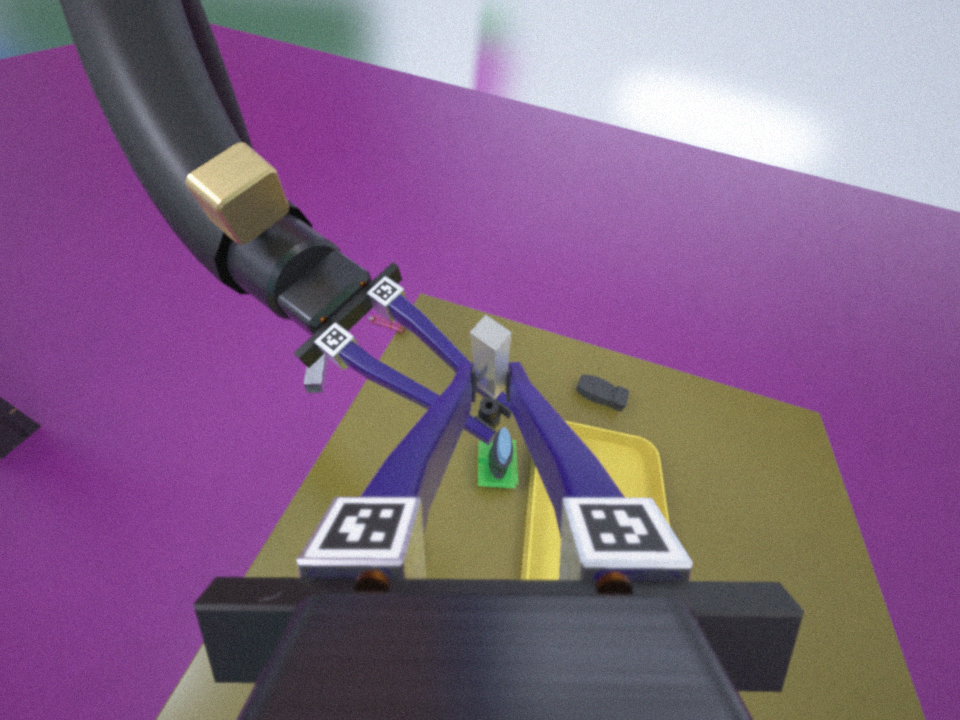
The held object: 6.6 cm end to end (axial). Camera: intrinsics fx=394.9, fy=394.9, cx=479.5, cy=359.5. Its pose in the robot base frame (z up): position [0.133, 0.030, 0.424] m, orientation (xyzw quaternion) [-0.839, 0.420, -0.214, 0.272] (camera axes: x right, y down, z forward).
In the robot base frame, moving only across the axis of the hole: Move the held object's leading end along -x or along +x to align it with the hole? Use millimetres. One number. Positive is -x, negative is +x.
-1
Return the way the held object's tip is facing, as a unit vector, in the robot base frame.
[0.32, 0.03, -0.95]
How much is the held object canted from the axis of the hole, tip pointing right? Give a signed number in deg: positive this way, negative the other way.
0
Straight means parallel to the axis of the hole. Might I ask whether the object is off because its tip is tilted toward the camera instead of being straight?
No
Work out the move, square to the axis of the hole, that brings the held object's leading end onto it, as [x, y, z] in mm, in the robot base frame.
[0.8, 1.9, 0.2]
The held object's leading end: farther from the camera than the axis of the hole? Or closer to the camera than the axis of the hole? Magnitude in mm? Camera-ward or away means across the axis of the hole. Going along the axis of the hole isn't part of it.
closer, 2 mm
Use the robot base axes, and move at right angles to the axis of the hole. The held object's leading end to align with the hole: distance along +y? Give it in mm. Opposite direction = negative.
2
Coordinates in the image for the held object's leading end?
(491, 393)
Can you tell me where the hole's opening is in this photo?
(489, 405)
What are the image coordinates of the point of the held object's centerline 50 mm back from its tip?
(490, 351)
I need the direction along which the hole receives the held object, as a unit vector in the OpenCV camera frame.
[0.03, 0.45, 0.89]
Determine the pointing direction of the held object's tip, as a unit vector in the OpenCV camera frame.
[0.03, 0.40, 0.92]
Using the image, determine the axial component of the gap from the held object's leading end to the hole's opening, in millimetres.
21 mm
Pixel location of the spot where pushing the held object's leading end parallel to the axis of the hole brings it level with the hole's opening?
(491, 408)
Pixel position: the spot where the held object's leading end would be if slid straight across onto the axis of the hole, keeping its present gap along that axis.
(488, 390)
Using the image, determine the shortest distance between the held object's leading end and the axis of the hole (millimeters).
2 mm
